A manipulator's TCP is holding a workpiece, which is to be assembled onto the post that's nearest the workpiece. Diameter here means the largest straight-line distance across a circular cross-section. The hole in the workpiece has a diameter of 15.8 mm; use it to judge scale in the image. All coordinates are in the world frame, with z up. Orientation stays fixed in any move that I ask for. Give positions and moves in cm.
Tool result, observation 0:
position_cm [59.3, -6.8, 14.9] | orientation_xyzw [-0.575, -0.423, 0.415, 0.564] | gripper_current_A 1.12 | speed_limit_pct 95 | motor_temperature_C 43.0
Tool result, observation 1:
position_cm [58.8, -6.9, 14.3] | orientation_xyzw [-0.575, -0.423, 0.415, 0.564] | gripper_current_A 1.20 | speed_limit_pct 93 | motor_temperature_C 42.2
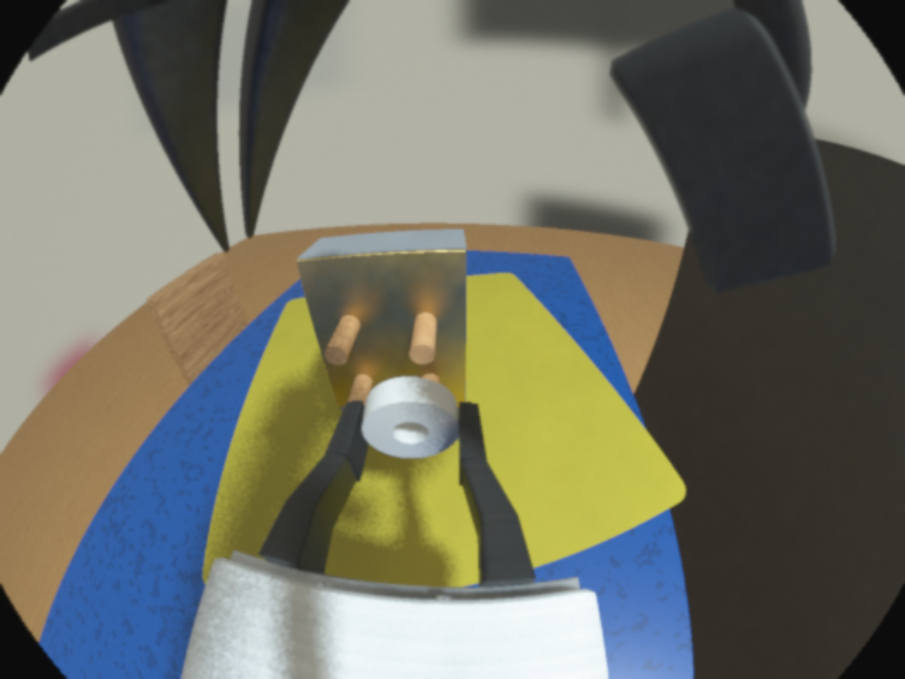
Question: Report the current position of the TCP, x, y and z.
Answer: [58.8, -6.9, 14.3]
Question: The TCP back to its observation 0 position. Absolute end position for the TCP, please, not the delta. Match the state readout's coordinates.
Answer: [59.3, -6.8, 14.9]
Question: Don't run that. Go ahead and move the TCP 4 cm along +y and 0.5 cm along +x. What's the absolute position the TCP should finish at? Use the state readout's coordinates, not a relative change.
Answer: [59.3, -2.9, 14.3]
